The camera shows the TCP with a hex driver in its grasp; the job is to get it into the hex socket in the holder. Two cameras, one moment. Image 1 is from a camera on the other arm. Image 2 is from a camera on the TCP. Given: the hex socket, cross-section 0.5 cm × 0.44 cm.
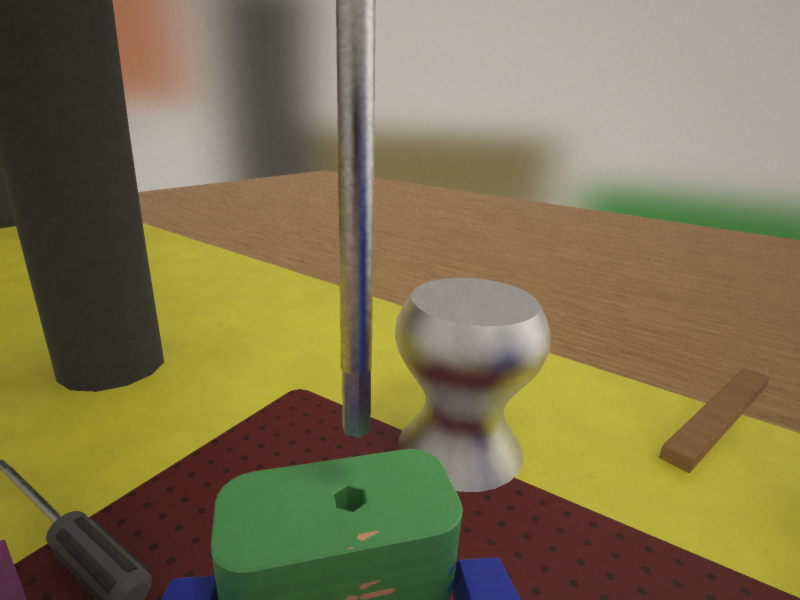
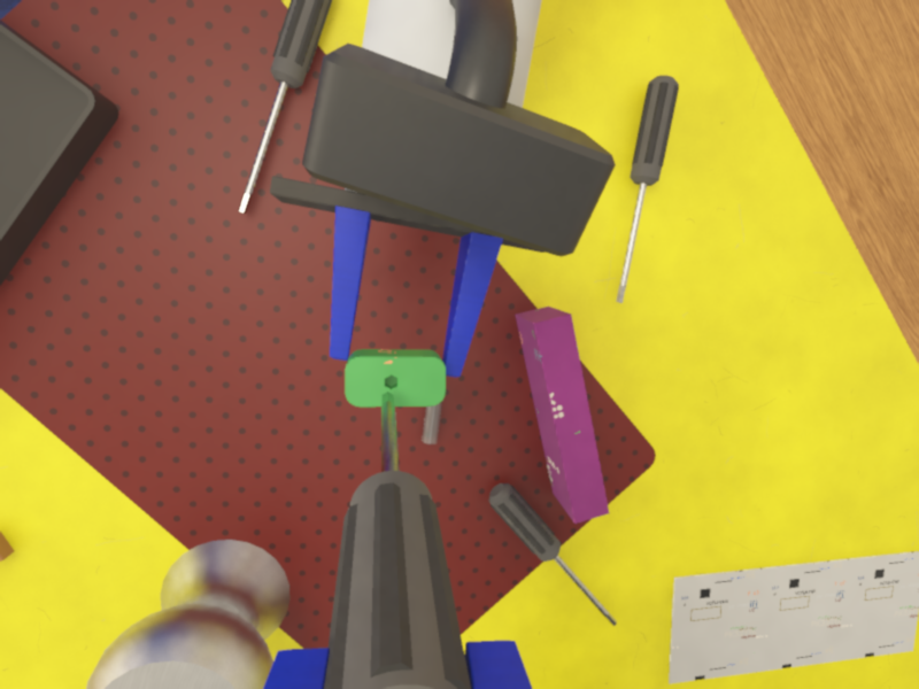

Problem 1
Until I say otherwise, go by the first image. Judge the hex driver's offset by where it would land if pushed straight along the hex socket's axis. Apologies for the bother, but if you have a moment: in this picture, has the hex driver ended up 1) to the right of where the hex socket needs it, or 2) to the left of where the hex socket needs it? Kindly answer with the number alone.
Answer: 1

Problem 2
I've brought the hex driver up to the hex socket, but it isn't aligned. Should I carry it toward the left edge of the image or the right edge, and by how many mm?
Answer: The left edge, 0.8 mm

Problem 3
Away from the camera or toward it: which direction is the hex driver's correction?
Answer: Toward the camera.

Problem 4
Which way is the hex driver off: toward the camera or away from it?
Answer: Away from the camera, 3.1 mm.

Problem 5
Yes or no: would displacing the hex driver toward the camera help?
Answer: Yes

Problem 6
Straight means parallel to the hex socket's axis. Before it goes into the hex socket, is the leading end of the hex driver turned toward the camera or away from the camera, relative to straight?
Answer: toward
